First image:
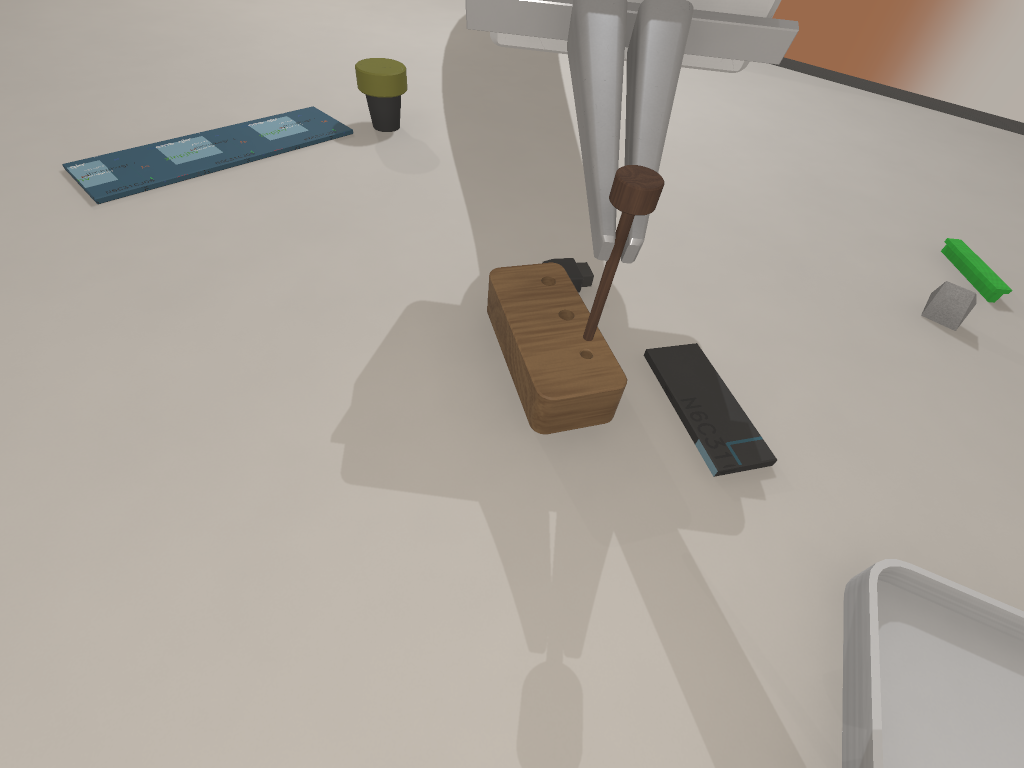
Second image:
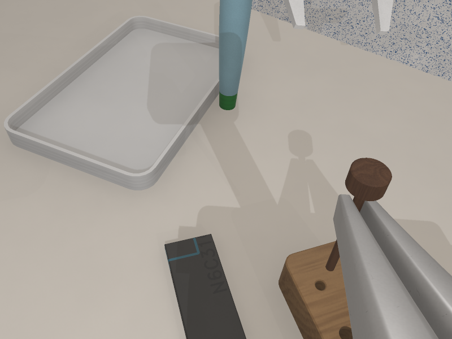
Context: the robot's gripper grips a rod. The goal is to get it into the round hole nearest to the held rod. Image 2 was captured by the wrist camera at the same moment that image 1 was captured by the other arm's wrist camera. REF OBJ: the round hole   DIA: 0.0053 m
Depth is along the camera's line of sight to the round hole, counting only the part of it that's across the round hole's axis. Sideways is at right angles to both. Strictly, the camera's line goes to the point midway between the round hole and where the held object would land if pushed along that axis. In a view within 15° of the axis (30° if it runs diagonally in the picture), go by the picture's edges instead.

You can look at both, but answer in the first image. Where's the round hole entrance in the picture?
(586, 353)

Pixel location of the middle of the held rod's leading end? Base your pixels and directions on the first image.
(587, 338)

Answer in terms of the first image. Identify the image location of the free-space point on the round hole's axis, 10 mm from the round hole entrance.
(591, 336)

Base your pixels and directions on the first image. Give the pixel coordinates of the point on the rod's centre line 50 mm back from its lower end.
(623, 230)

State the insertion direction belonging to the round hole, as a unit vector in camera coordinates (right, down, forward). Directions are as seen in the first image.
[-0.09, 0.66, 0.75]

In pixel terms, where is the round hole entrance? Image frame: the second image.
(320, 285)

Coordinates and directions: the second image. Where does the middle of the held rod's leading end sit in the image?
(329, 267)

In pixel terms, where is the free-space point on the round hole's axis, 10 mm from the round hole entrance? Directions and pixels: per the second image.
(325, 275)

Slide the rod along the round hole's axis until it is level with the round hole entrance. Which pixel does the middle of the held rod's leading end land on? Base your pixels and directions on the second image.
(323, 279)

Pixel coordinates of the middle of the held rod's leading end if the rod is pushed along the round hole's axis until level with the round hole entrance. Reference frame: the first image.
(582, 358)

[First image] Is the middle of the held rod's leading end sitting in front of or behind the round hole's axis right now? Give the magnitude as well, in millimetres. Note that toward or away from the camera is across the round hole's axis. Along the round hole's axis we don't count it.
in front, 4 mm

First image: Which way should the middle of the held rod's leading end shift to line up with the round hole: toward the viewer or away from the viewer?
away

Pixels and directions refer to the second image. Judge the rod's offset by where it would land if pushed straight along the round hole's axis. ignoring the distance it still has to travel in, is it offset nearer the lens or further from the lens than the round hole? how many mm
further from the lens, 4 mm

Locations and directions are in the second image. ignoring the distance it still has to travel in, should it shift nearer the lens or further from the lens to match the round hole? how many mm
nearer the lens, 4 mm
